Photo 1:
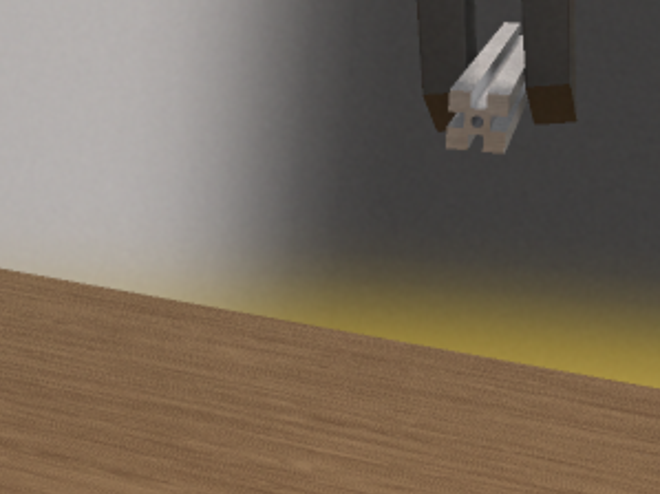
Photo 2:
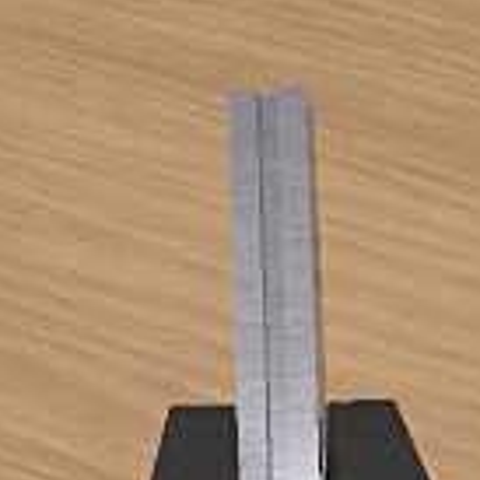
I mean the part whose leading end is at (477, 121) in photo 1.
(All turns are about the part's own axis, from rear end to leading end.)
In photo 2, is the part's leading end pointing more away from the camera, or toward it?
away
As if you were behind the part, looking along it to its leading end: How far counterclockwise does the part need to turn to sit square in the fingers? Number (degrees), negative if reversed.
-10
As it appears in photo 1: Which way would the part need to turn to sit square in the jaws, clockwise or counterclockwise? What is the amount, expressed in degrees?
counterclockwise, 10°
